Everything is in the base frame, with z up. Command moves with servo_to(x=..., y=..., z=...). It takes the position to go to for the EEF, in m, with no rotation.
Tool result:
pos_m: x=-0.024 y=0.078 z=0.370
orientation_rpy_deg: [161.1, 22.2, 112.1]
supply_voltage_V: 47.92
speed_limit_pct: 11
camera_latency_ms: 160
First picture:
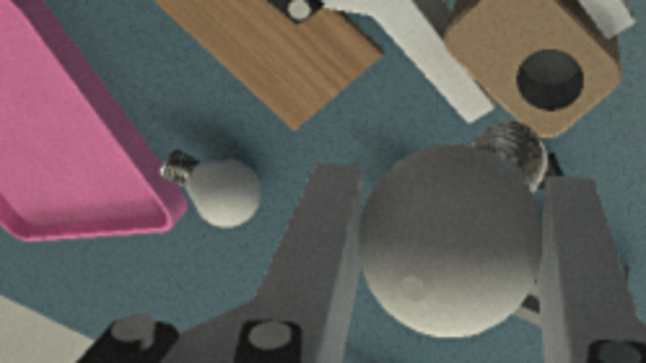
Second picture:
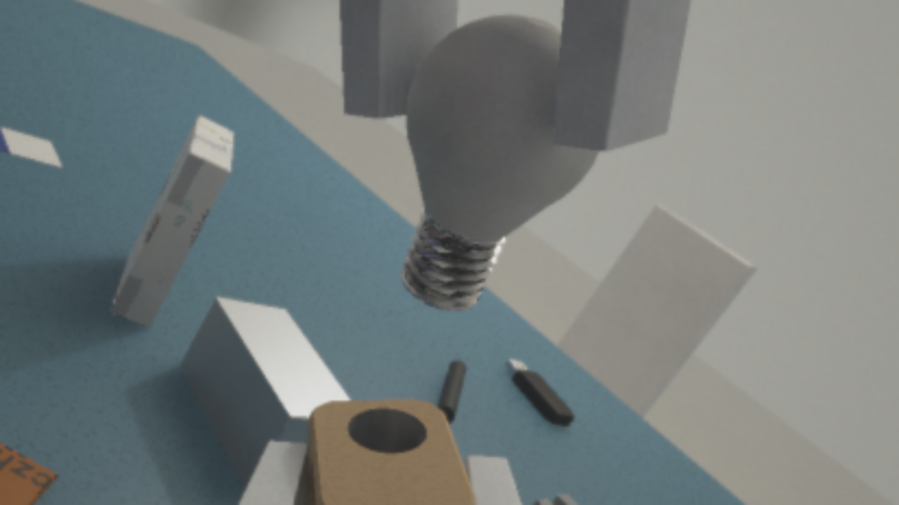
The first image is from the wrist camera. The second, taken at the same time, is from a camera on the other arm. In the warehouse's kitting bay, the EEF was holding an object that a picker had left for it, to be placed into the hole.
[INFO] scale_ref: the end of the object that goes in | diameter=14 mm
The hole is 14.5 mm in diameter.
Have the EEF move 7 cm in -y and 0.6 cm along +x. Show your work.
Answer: Now at x=-0.024 y=0.078 z=0.370
Move by x=0.006 y=-0.070 z=0.000
x: -0.024 + 0.006 = -0.018
y: 0.078 - 0.070 = 0.008
z: 0.370 + 0.000 = 0.370
=> servo_to(x=-0.018, y=0.008, z=0.370)
